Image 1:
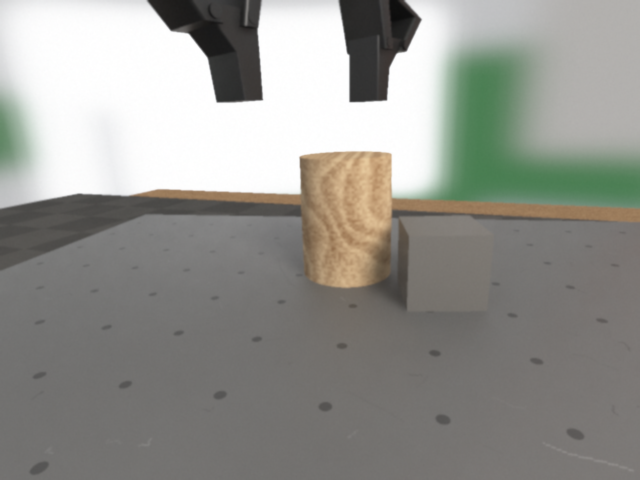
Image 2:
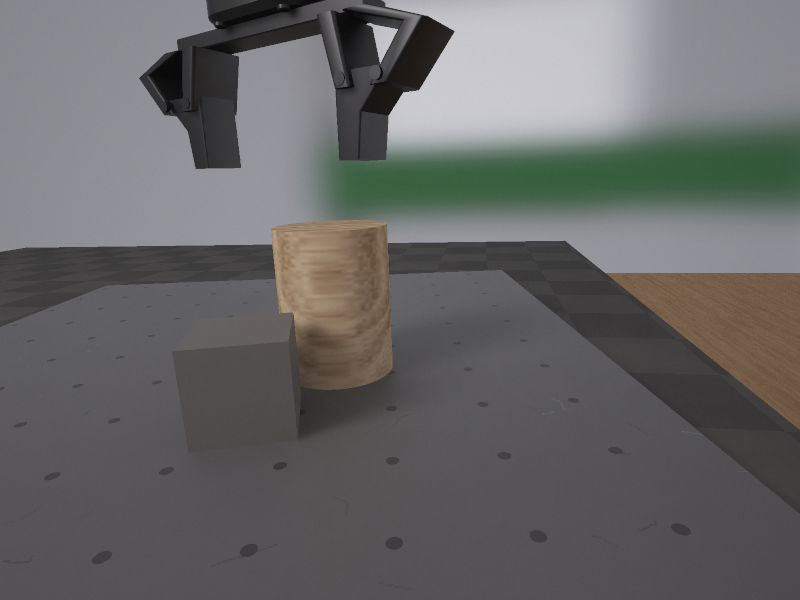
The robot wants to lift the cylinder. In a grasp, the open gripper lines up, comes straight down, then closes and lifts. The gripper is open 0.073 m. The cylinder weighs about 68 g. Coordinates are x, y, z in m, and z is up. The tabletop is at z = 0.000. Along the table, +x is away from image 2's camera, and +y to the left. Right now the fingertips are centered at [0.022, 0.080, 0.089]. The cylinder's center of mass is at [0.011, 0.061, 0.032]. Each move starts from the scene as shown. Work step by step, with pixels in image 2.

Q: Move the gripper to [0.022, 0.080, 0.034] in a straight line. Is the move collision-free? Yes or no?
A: Path of the gripper's tip: [284, 164] to [295, 290]
Height above the table: 0.089 m to 0.034 m
After 0.027 m, a finger hits the cylinder at [358, 231].
Answer: No

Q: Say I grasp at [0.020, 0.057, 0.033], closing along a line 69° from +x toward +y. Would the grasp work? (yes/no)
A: Open fingertips: [278, 286] and [422, 294]
Their height above the table: 0.033 m
Way in: clear.
The fingers overlap it by 0.030 m from their tips.
Width at the pads: 0.048 m
Once gripped, the pads press on it about 5° from head-on.
Weight: about 68 g
Center of mass: [334, 298], 0.010 m horizontally from the middle of where it's gripped
The pads can hold that.
Answer: yes

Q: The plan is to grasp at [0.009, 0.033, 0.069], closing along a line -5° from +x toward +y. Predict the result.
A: Open fingertips: [386, 217] and [405, 204]
Their height above the table: 0.069 m
Way in: clear.
Between the pads: nothing. They close 0.006 m short of it.
Answer: The fingers miss it, and close on air.
